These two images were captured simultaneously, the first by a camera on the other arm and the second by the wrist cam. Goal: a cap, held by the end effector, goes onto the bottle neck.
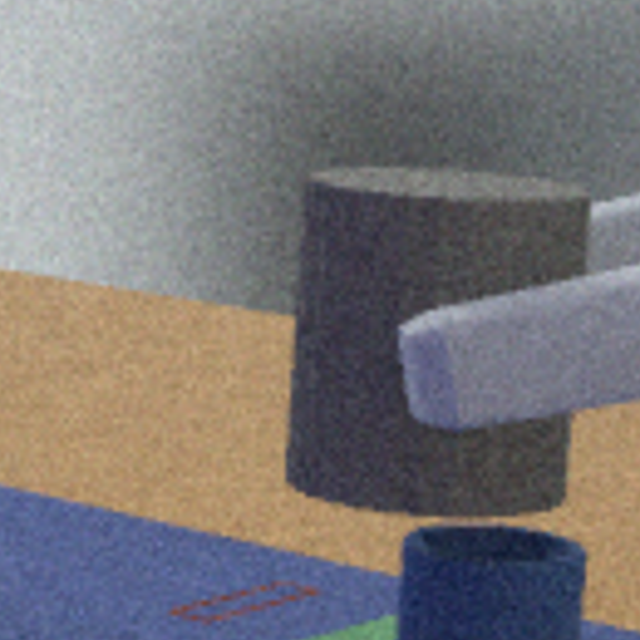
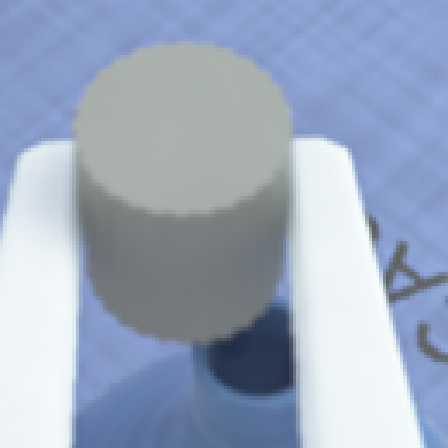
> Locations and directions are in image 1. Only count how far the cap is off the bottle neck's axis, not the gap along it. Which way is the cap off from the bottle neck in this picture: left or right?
left

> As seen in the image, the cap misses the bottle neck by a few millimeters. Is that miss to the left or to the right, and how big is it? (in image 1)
To the left, 4.6 mm

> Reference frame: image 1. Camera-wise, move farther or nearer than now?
Farther

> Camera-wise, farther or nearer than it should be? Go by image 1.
Nearer

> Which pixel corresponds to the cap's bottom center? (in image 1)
(424, 487)

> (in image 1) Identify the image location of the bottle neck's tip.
(494, 543)

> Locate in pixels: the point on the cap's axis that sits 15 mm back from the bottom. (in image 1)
(442, 240)

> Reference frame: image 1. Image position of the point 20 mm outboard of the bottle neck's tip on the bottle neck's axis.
(520, 226)

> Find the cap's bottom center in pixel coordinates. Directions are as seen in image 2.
(185, 259)

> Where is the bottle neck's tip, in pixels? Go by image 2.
(258, 349)

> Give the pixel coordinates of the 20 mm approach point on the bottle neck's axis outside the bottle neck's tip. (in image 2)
(264, 212)

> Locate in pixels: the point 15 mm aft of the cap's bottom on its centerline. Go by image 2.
(183, 152)

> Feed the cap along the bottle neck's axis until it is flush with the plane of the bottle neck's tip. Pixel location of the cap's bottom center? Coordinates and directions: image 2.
(185, 289)

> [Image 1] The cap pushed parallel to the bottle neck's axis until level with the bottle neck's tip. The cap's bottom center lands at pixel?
(418, 563)

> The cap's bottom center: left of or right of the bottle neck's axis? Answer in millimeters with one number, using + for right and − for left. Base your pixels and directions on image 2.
-6.3

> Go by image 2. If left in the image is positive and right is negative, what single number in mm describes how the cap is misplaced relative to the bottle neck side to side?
+6.3 mm

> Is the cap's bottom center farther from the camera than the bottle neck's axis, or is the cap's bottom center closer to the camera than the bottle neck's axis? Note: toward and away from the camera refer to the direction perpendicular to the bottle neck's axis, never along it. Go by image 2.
farther

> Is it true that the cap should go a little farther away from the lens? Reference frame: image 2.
No

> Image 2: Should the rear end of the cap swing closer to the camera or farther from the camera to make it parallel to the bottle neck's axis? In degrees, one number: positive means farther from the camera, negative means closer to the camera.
0
